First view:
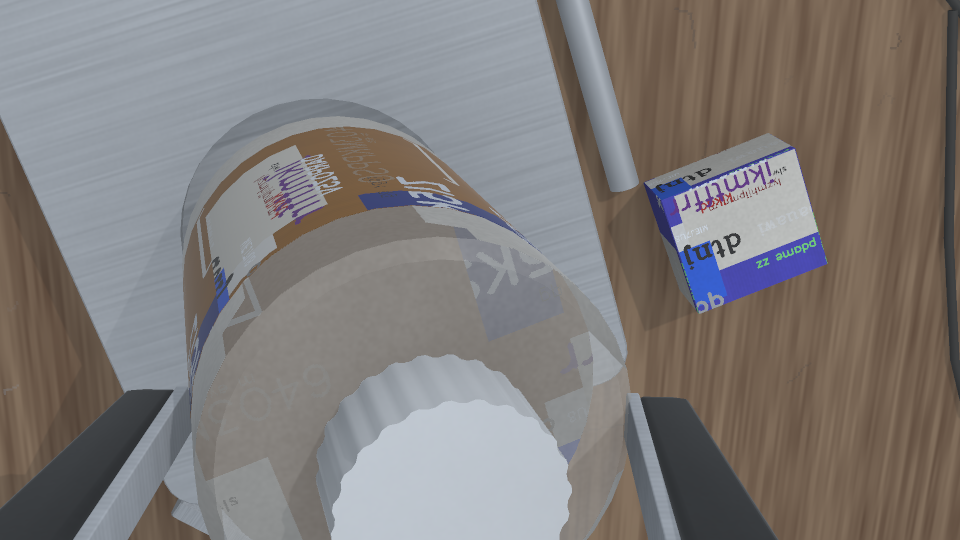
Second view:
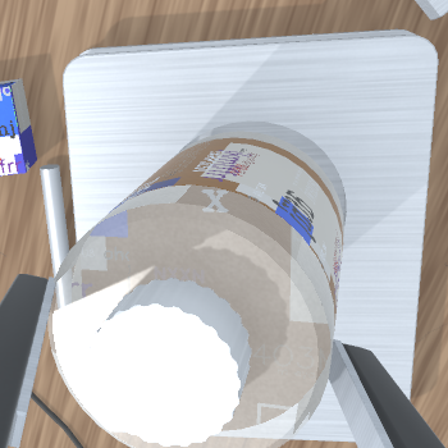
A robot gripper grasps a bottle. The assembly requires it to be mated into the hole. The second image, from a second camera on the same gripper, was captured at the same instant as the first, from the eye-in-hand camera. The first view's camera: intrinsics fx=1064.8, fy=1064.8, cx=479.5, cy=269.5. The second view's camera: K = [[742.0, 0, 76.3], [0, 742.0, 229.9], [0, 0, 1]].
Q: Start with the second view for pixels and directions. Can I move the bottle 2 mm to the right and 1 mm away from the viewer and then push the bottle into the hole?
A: No. Tilt the bottle's rear end 9.6° to the right and 3.8° away from the viewer, pivoting on its leading end. Then make that move, and slide it straight in.
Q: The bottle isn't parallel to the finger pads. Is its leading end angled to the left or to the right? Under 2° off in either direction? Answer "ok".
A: Right
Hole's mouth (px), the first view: (324,238)
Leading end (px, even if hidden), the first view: (333,258)
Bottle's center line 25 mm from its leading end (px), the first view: (356,306)
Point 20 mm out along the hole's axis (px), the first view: (319,272)
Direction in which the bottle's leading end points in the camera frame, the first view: [-0.27, -0.32, 0.91]
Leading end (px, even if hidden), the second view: (241,226)
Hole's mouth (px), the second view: (248,213)
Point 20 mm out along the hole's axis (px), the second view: (250,238)
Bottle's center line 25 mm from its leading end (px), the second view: (225,255)
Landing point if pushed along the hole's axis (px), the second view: (240,211)
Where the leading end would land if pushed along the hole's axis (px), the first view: (335,238)
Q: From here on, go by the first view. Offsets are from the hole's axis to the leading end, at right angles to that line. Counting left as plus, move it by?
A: 2 mm
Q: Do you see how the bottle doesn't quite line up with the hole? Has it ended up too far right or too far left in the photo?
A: It's ended up too far right.
